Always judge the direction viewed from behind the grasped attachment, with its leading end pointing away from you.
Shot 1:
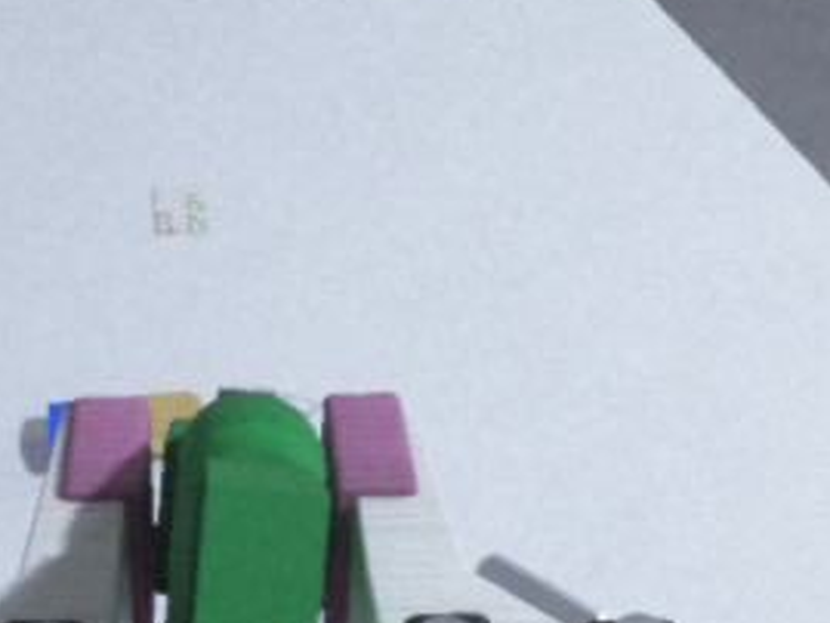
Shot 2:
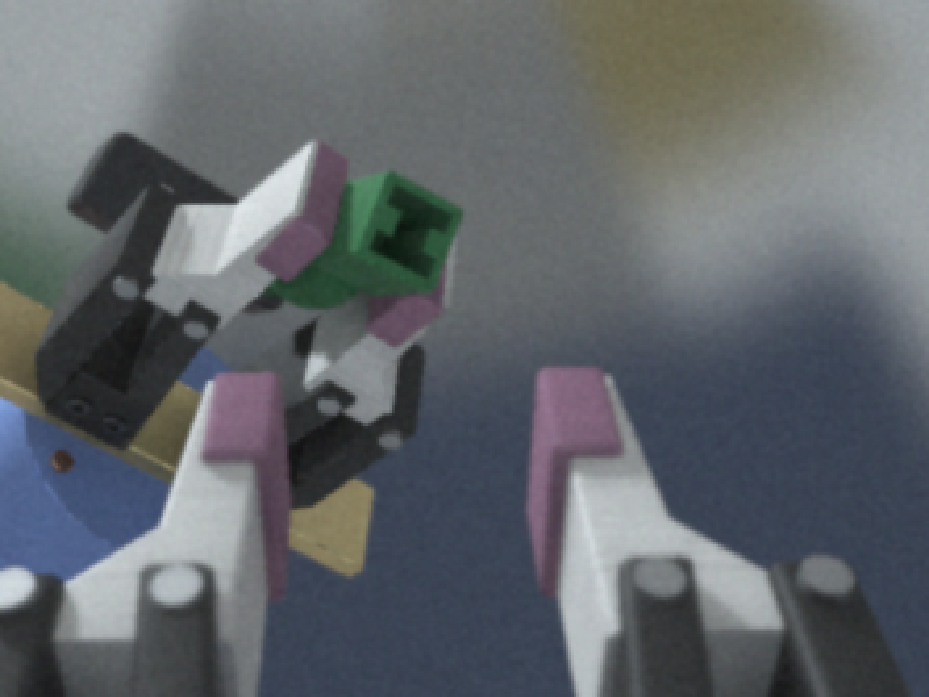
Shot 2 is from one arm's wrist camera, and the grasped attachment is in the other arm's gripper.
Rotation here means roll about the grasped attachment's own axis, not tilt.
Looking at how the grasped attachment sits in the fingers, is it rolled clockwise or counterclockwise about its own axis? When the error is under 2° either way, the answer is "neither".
clockwise
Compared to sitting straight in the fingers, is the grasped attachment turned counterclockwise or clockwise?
clockwise
